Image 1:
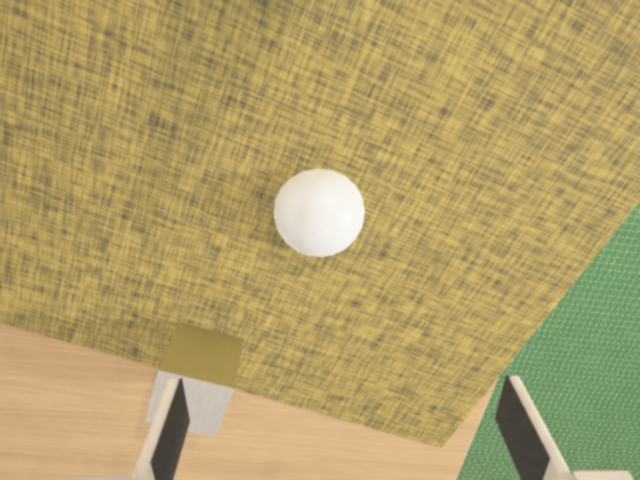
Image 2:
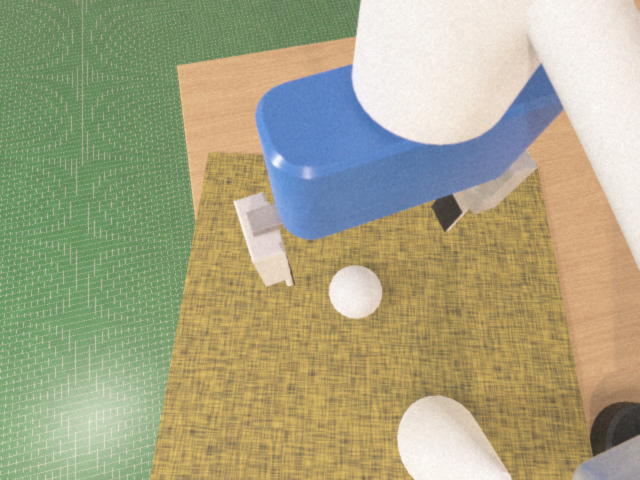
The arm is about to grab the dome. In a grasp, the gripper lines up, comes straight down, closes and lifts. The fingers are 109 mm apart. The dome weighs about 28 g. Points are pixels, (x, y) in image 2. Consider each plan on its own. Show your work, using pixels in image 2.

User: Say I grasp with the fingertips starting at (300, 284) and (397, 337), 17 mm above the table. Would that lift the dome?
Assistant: Way in: clear.
The fingers overlap it by 7 mm from their tips.
They meet a corner or a slope.
That's too steep for friction to hold.
Answer: No.

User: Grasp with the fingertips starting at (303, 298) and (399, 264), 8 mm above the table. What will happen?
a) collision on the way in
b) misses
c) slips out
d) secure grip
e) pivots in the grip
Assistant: Way in: clear.
The fingers overlap it by 20 mm from their tips.
Width at the pads: 53 mm
Once gripped, the pads press on it about 20° from head-on.
Weight: about 28 g
Center of mass: (356, 289), 10 mm horizontally from the middle of where it's gripped
The pads can hold that.
Answer: d

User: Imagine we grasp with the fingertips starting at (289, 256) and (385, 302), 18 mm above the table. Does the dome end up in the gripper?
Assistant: Way in: clear.
The fingers overlap it by 10 mm from their tips.
They meet a corner or a slope.
That's too steep for friction to hold.
Answer: No

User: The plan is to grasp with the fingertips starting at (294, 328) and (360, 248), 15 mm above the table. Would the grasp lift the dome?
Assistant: Way in: clear.
The fingers overlap it by 10 mm from their tips.
They meet a corner or a slope.
That's too steep for friction to hold.
Answer: No

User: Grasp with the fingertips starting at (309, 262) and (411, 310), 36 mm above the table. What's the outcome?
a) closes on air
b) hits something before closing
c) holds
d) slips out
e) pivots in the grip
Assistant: Way in: clear.
Between the pads: nothing. They close 7 mm short of it.
Answer: a

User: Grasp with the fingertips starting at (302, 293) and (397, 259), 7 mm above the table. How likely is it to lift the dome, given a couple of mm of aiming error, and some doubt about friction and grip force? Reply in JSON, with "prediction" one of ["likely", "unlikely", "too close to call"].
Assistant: Way in: clear.
The fingers overlap it by 20 mm from their tips.
Width at the pads: 52 mm
Once gripped, the pads press on it about 15° from head-on.
Weight: about 28 g
Center of mass: (356, 289), 15 mm horizontally from the middle of where it's gripped
The pads can hold that.
Answer: {"prediction": "likely"}
